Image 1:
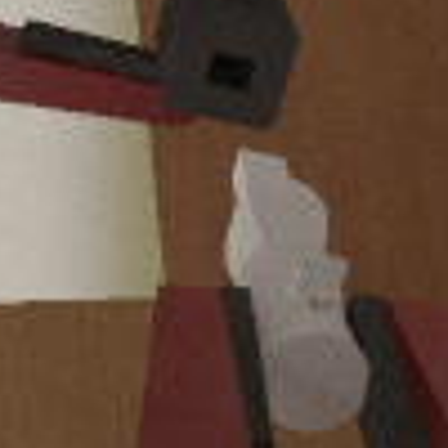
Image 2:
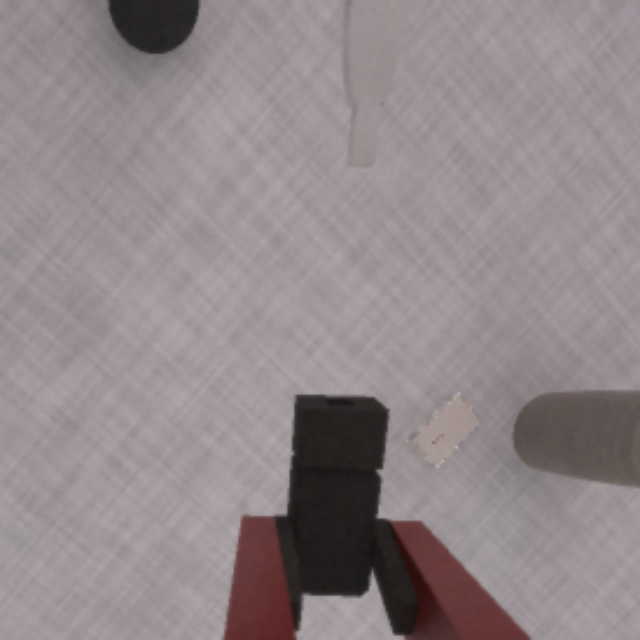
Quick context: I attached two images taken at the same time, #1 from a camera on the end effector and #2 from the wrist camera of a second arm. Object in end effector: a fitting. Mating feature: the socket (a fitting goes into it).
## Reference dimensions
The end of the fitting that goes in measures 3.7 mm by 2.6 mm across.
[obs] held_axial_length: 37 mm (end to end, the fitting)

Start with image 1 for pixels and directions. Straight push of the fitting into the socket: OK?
Yes. It's lined up and straight, so push it straight in.

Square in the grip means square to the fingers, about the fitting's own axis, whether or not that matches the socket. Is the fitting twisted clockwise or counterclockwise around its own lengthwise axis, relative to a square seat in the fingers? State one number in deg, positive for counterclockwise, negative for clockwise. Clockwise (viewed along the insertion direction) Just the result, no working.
-9

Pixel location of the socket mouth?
(231, 71)

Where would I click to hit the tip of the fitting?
(257, 167)

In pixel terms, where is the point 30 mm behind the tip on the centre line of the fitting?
(300, 334)

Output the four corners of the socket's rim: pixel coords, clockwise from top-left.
(214, 52), (256, 60), (247, 91), (206, 82)

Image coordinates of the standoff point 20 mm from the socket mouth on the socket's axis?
(250, 143)

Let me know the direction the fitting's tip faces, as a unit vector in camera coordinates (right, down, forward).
[0.04, -0.50, 0.86]

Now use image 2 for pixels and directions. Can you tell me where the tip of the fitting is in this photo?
(360, 165)

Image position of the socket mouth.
(340, 402)

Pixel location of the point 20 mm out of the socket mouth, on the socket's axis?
(356, 224)

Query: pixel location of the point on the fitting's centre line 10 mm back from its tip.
(370, 60)

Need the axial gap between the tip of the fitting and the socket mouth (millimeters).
26.0 mm

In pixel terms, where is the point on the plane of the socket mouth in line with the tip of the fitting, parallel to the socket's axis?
(339, 402)

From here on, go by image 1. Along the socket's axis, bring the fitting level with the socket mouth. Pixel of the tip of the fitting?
(231, 70)
